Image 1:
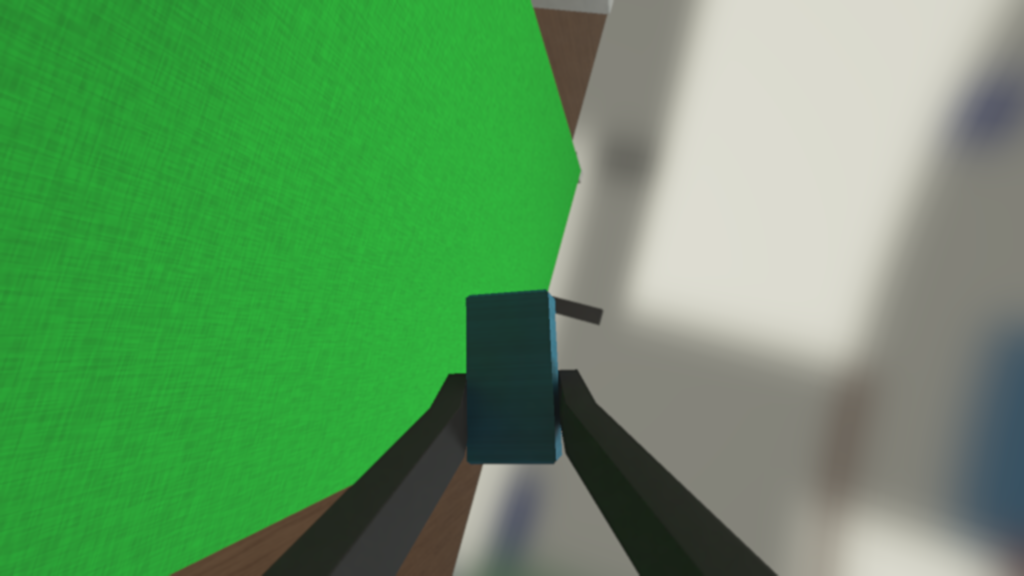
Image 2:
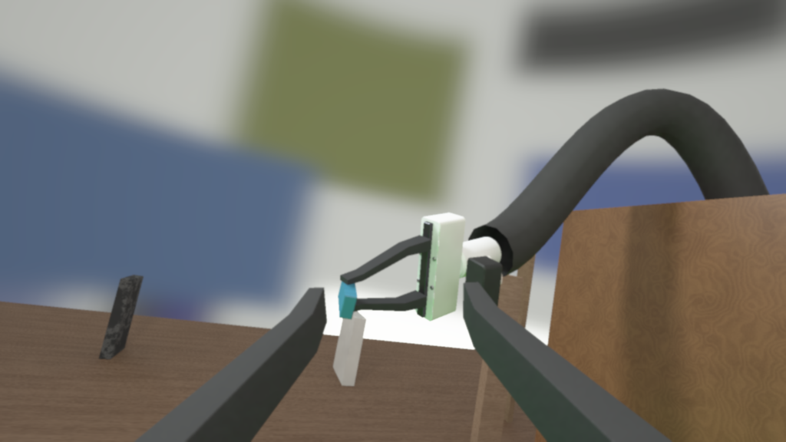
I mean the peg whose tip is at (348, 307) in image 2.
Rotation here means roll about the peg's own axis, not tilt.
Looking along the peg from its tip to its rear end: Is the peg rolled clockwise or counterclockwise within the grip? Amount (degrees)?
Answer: 12 degrees clockwise
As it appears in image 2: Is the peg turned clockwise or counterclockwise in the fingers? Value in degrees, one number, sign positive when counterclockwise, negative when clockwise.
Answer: -12
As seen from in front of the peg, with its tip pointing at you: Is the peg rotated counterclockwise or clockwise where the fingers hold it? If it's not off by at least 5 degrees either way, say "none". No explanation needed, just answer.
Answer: clockwise
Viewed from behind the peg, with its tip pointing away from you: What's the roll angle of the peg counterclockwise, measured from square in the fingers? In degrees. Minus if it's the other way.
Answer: 12
